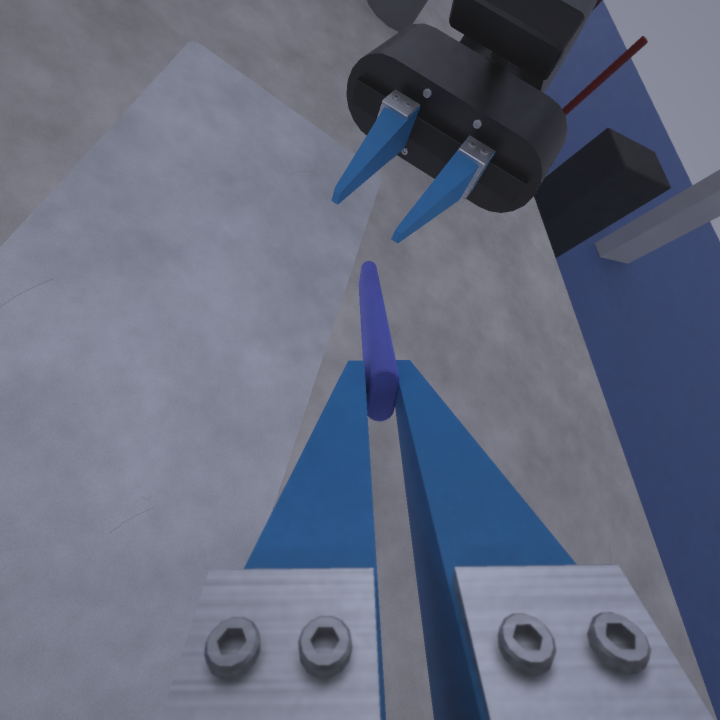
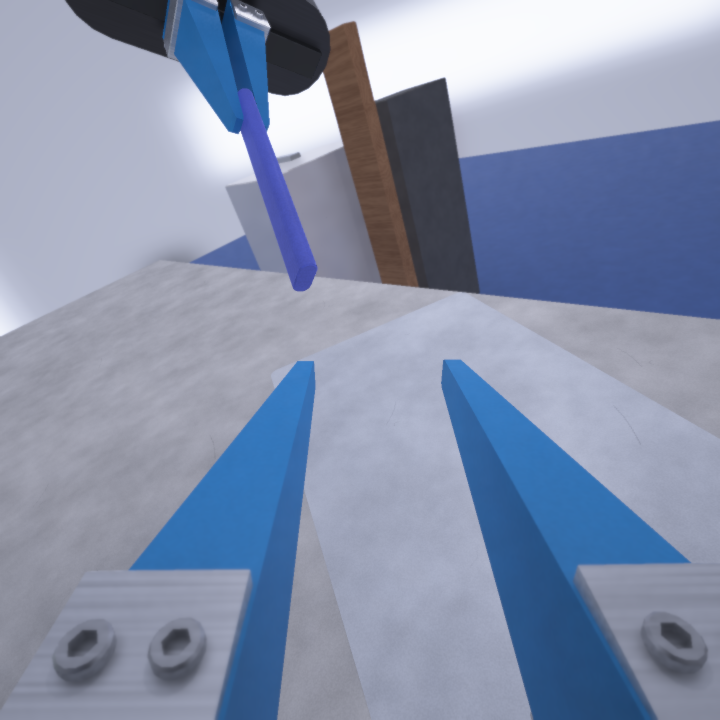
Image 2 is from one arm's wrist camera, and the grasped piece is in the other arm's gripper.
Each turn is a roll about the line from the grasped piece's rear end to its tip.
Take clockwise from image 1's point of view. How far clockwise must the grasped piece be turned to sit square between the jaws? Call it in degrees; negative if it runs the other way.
-8

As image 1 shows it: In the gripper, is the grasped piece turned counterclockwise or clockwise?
clockwise

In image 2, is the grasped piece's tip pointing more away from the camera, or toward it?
toward

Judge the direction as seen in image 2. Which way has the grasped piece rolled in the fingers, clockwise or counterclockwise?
counterclockwise

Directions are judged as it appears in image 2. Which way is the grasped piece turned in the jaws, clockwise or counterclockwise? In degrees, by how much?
counterclockwise, 8°
